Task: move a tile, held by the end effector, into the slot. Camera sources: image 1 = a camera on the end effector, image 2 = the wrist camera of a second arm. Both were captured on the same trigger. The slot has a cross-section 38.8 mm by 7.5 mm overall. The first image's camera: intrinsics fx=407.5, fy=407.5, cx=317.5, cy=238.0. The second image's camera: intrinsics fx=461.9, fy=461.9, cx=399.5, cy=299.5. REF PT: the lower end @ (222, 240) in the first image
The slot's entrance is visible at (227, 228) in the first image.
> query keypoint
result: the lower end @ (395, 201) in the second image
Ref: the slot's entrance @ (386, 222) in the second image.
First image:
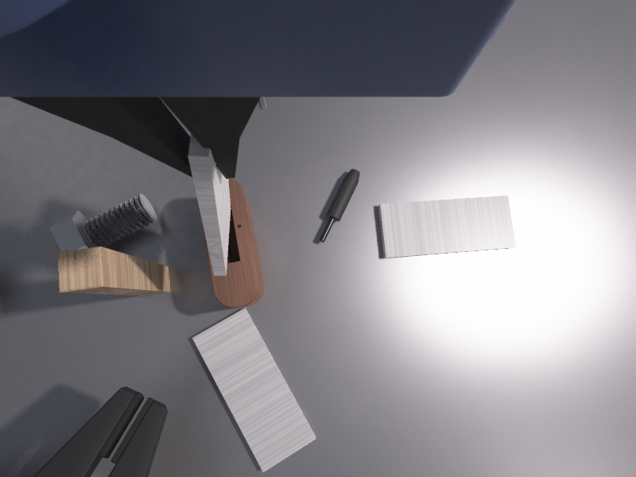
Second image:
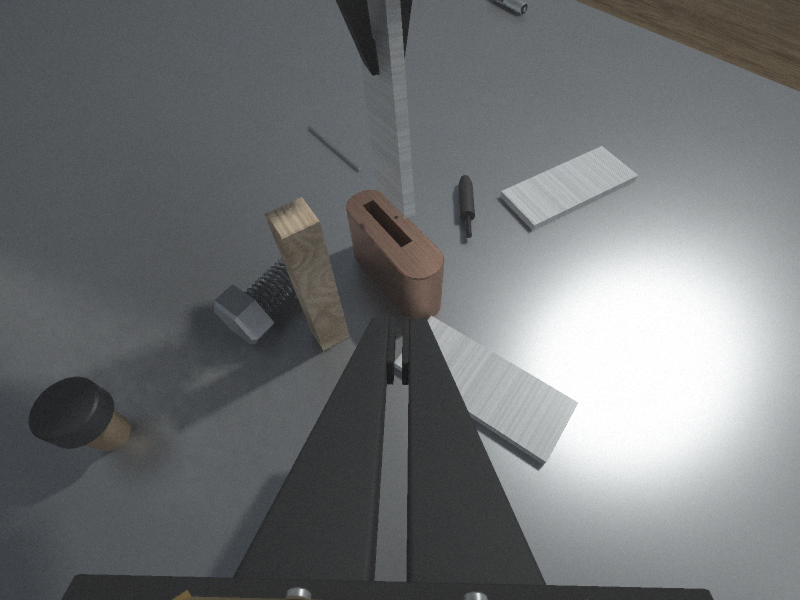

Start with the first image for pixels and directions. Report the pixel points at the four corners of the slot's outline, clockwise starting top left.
(215, 196), (228, 194), (240, 261), (226, 263)
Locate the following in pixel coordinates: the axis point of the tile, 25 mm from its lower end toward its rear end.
(219, 216)
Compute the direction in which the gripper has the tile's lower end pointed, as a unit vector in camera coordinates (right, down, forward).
[-0.15, 0.44, 0.89]
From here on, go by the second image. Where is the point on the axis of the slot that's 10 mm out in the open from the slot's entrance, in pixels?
(385, 210)
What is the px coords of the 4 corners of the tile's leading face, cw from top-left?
(376, 188), (386, 185), (415, 215), (404, 218)
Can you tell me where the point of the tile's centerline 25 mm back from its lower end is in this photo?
(390, 152)
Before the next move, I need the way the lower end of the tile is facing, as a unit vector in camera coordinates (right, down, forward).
[0.08, 0.77, 0.64]
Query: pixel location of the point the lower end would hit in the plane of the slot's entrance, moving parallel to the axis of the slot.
(396, 235)
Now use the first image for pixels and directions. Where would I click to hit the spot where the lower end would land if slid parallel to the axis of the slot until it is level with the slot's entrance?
(229, 247)
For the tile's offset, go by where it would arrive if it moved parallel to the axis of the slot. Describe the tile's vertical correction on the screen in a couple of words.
Move it up
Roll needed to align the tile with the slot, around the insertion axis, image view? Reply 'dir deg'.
ccw 11
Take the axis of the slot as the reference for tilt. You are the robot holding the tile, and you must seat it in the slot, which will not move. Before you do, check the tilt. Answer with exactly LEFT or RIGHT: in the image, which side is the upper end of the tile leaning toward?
RIGHT
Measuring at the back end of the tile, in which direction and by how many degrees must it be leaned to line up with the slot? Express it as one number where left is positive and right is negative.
+4°
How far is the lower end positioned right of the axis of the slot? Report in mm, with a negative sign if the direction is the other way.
1.5
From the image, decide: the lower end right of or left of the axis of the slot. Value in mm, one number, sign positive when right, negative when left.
1.5
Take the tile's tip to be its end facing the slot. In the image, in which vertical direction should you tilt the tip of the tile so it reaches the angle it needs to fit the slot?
Up
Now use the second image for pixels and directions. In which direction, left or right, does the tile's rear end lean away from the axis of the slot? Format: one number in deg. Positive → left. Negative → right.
2
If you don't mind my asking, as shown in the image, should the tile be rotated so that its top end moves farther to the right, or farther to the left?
Its top end should move 2° farther to the right.
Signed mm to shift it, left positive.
5.2 mm
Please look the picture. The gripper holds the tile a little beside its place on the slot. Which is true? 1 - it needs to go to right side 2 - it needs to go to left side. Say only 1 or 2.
2
